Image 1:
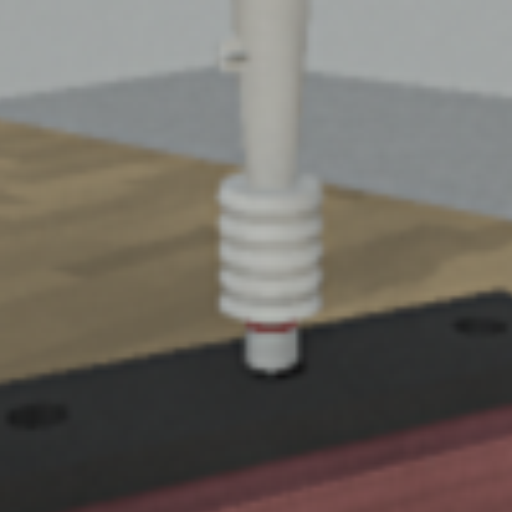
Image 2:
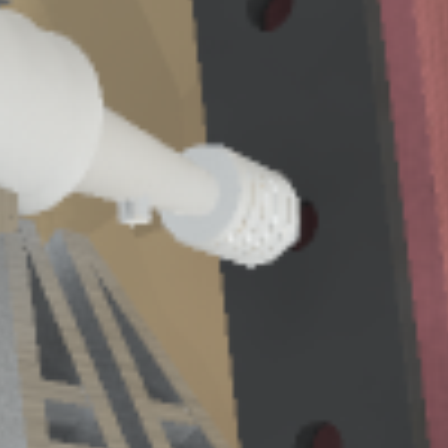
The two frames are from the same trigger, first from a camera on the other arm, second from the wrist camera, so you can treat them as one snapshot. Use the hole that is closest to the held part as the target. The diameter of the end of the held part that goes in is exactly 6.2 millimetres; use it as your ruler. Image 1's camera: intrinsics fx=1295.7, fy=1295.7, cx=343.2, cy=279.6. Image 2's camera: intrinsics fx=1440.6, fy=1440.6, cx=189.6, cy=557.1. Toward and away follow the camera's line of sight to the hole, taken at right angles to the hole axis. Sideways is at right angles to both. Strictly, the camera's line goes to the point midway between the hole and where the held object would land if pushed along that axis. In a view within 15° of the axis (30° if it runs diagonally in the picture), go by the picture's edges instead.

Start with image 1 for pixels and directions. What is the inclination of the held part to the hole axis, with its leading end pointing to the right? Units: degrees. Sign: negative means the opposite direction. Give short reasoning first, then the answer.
Leading end at (271, 359)
30 mm back along its center line: (271, 117)
If it were straight, that would be at (266, 114)
The difference has a component of 4.1 px to the right
At about 8.81 px/mm, that's 4.1 / 8.81 = 0.5 mm
Its back end leans asin(0.5 / 30) = 1° that way, so its leading end points to the left
Answer: -1
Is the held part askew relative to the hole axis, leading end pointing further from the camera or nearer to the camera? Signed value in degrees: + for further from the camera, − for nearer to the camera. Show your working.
If it were straight, the held part would be seen about 69° from end-on
It's seen about 66° from end-on
Its back end leans 69 - 66 = 3° nearer to the camera, so its leading end points further from the camera
Answer: 3
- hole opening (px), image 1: (278, 367)
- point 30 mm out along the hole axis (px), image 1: (274, 119)
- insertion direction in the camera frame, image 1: [0.00, 0.95, 0.30]
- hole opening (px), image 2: (293, 224)
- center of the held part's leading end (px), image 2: (280, 227)
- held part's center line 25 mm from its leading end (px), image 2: (187, 189)
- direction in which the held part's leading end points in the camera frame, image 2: [0.49, -0.02, 0.87]
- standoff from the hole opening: 0.3 mm
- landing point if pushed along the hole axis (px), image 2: (281, 227)
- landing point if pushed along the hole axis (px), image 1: (271, 362)
